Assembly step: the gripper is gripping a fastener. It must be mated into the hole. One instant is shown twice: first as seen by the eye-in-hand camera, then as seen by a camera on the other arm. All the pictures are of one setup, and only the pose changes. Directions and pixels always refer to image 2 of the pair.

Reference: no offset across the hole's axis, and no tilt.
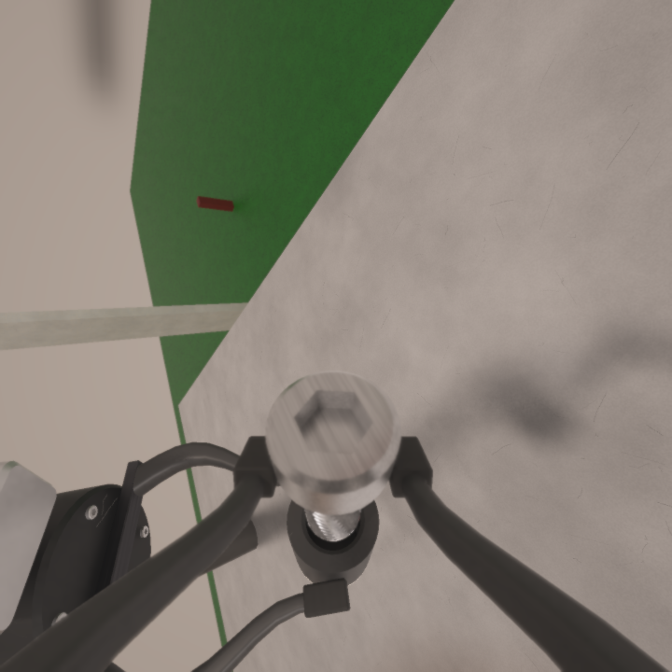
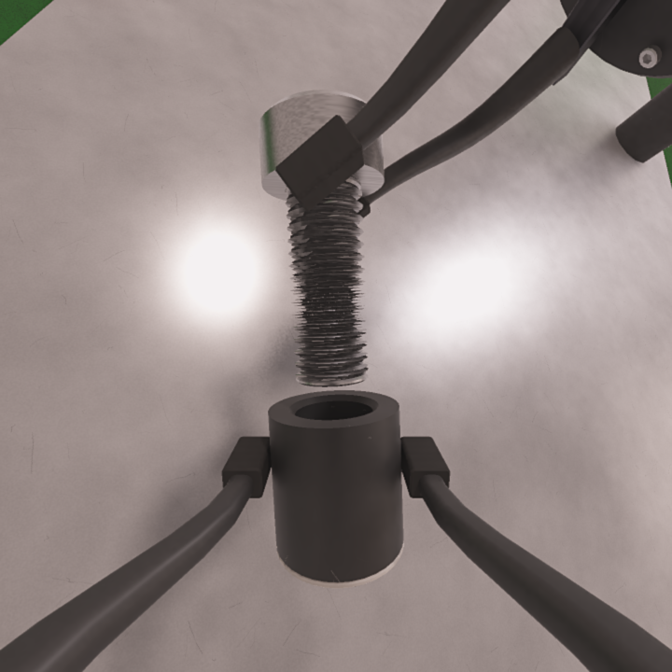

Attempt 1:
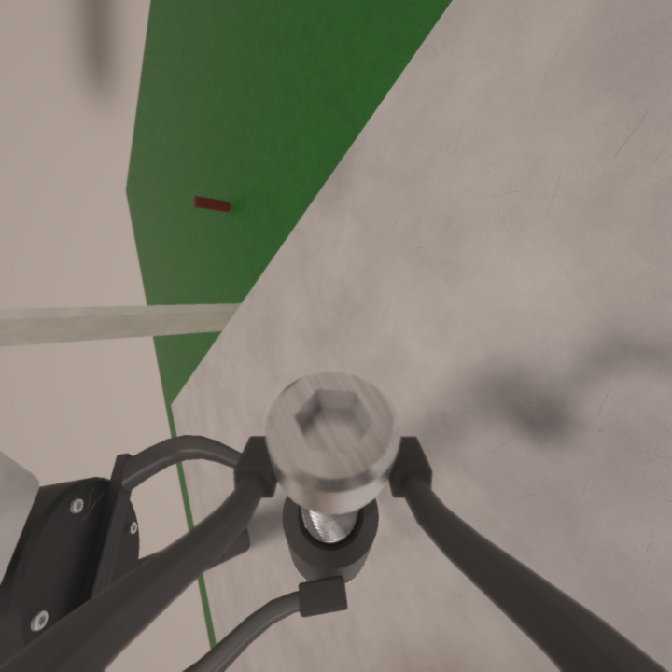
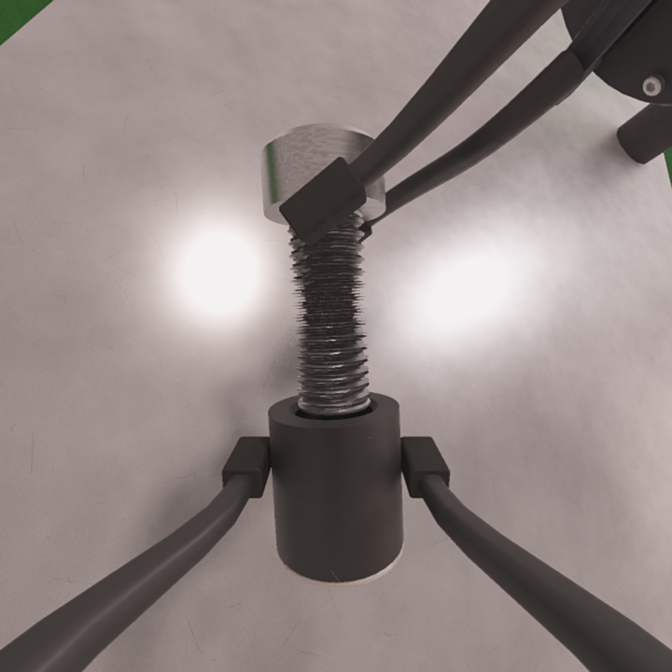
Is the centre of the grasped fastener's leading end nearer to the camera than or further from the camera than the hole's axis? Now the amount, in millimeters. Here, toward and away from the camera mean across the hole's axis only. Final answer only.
nearer, 0.4 mm
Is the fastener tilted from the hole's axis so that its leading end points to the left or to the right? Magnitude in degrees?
0°
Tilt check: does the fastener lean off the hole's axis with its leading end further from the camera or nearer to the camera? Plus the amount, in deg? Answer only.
0°
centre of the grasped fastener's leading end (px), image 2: [334, 405]
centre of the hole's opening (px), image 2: [333, 405]
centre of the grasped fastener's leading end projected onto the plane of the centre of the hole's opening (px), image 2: [334, 406]
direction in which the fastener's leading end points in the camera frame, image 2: [0.05, 1.00, 0.08]
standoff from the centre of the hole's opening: 0.2 mm

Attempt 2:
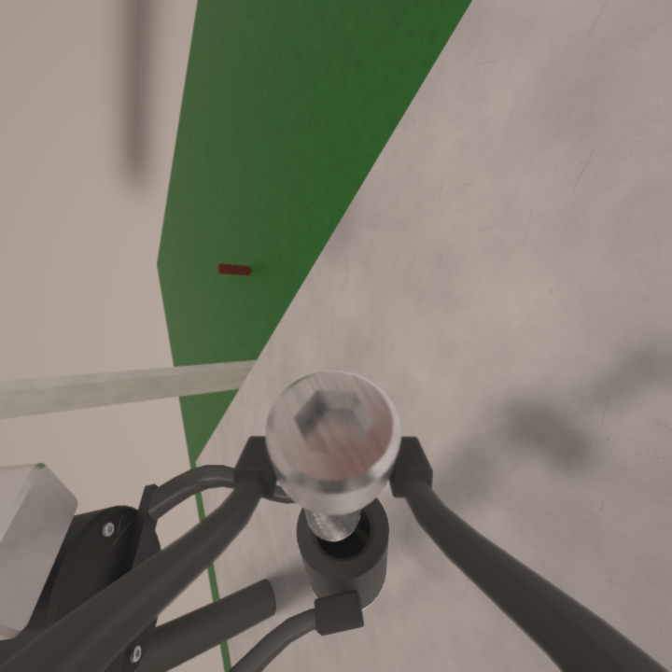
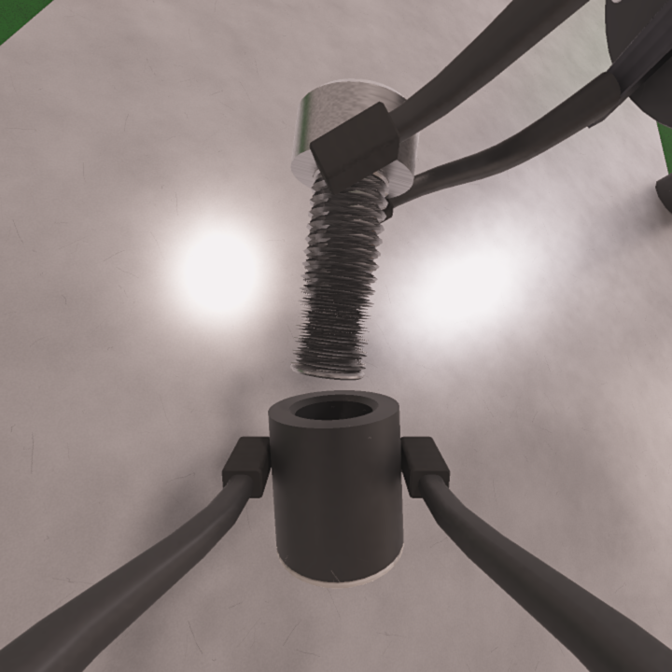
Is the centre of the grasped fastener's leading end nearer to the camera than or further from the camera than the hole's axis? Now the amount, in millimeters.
nearer, 2.8 mm
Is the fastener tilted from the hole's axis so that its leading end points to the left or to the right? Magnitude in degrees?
left, 10°
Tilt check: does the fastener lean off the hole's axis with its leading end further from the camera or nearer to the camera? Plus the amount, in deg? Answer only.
nearer, 2°
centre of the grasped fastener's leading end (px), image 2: [327, 373]
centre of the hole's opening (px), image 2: [333, 405]
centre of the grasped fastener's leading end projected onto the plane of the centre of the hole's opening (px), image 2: [329, 408]
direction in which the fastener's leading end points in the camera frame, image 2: [-0.12, 0.99, 0.04]
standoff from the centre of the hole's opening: 9.5 mm
